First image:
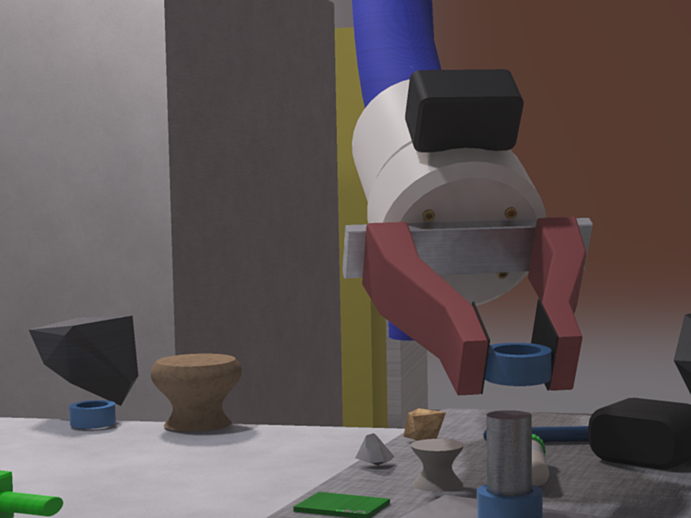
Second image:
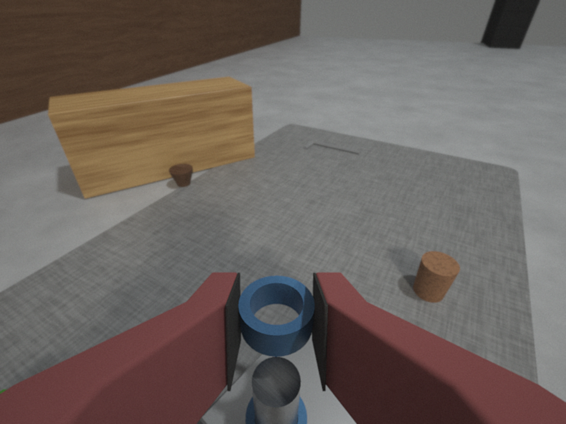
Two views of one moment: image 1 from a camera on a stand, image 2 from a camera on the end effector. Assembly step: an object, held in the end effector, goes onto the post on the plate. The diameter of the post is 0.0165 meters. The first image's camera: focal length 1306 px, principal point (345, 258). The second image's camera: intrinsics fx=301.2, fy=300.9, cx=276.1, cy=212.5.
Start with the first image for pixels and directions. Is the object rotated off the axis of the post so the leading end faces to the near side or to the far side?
far side
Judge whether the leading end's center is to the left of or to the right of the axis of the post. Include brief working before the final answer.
Leading end at (517, 378), post at (508, 414)
Gap along the axis ≈ 15.5 mm
Pushed straight on, it lands at (517, 420)
Its miss has a component of 8.4 px right
Scale that way ≈ 2.78 px/mm
Offset = 8.4 / 2.78 = 3.0 mm
Final answer: right
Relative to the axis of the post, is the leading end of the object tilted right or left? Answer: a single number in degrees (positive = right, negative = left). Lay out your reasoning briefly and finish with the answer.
Leading end at (517, 378)
10 mm back along its center line: (517, 350)
If it were straight, that would be at (516, 350)
The difference has a component of 0.4 px right
At about 2.83 px/mm, that's 0.4 / 2.83 = 0.1 mm
Its rear end leans asin(0.1 / 10) = 1° that way, so its leading end points left
Final answer: -1
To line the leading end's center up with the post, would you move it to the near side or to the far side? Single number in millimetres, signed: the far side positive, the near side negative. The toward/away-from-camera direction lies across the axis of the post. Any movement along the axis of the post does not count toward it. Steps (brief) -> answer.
The first image: leading end at (517, 378), post at (508, 414)
The second image: leading end at (276, 323), post at (276, 380)
Let g be the gap along the axis, d the offset away from the first image's camera, and s the offset to the right in the first image
s ≈ 3.0 mm
In the first image it looks 13.0 mm out along the axis: 0.98 g + 0.2 d = 13.0
In the second image it looks 16.6 mm out along the axis: 0.43 g - 0.87 d + 0.26 s = 16.6
Solving: g = 15.4 mm, d = -10.6 mm
Final answer: 10.6
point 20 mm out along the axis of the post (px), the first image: (508, 360)
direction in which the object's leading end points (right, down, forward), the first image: [0.01, 0.99, 0.15]
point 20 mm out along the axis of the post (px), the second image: (276, 347)
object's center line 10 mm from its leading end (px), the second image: (276, 303)
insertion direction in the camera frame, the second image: [0.00, 0.81, 0.58]
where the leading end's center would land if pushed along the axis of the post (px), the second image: (276, 349)
